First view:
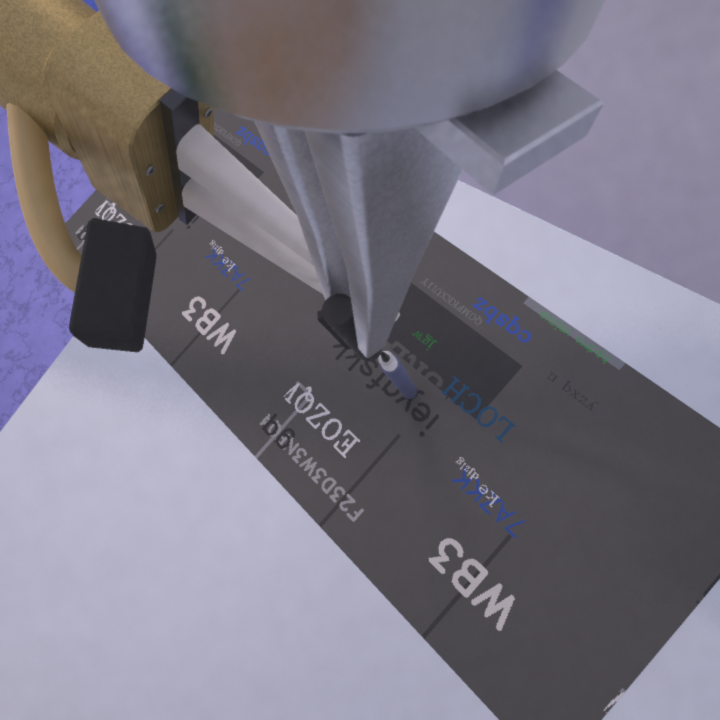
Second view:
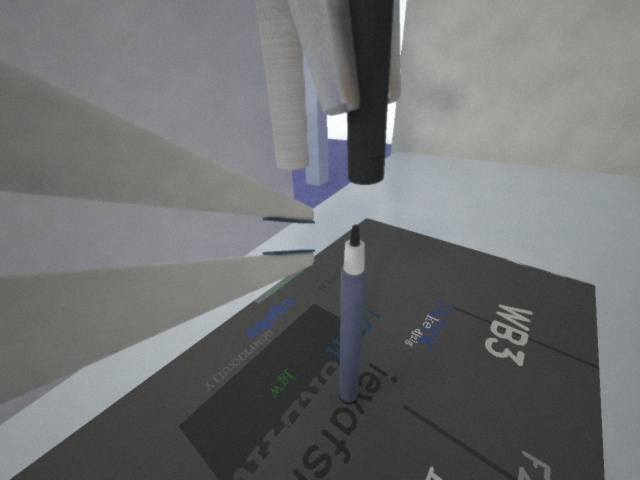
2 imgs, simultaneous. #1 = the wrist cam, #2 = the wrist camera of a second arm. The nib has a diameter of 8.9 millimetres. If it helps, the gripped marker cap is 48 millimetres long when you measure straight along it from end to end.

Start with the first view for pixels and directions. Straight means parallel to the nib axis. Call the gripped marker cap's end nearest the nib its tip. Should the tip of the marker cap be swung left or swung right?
It should be swung left.
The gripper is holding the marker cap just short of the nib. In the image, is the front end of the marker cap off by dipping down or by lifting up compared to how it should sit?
down
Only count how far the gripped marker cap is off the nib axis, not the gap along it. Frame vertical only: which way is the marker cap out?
Toward the bottom
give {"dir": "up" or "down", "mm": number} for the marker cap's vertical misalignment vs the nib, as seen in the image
{"dir": "down", "mm": 2.2}
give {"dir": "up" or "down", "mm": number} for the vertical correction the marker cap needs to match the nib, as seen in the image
{"dir": "up", "mm": 2.2}
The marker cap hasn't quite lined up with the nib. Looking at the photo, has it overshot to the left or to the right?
It has overshot to the left.
